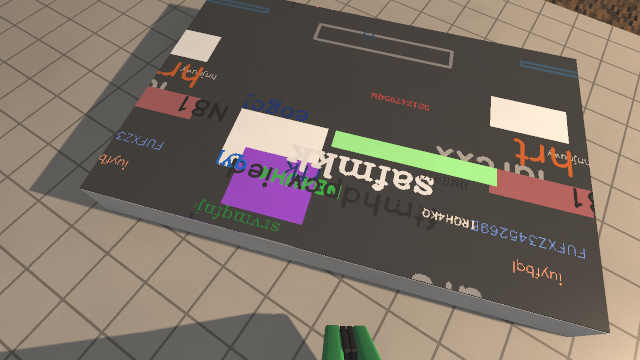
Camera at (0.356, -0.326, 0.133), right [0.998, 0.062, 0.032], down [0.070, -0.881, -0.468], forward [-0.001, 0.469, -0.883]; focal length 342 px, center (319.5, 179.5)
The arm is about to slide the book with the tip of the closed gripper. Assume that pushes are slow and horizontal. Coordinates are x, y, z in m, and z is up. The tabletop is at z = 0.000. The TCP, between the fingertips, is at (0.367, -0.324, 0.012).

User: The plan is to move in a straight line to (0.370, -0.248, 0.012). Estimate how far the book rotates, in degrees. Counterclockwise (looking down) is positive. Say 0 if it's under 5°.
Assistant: 0

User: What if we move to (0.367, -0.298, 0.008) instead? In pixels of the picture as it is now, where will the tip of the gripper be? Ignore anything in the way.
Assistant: (345, 275)

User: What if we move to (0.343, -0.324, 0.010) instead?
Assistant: (270, 352)
